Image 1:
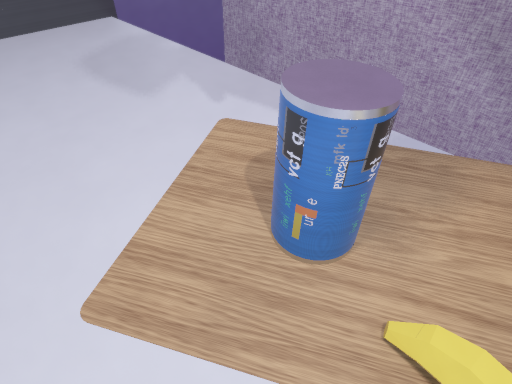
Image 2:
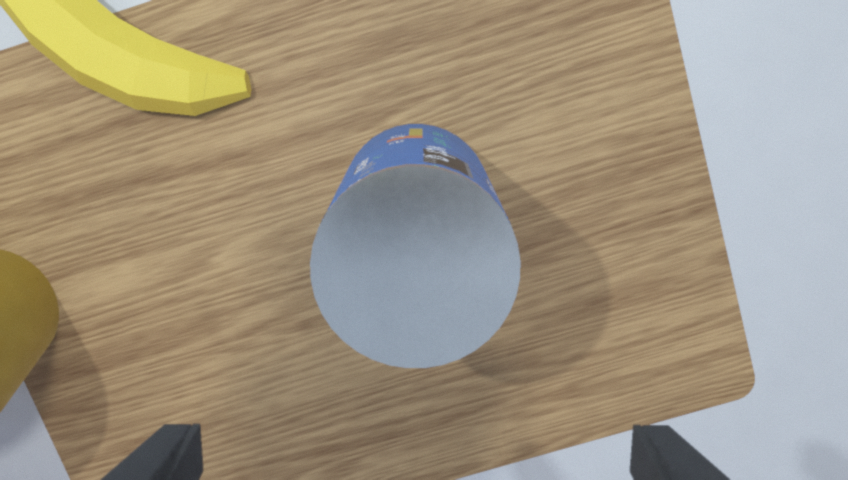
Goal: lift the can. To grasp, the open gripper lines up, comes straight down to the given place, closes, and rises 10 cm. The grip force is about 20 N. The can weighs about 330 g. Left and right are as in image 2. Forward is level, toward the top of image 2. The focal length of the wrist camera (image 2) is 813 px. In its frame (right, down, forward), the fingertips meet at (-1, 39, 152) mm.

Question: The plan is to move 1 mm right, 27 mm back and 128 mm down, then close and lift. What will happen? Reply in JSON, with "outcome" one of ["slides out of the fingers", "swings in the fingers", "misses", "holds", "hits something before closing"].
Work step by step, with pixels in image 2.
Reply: Open fingertips: (304, 336) and (534, 337)
Their height above the table: 101 mm
Way in: clear.
The fingers overlap it by 21 mm from their tips.
They meet a corner or a slope.
That's too steep for friction to hold.
Answer: {"outcome": "slides out of the fingers"}
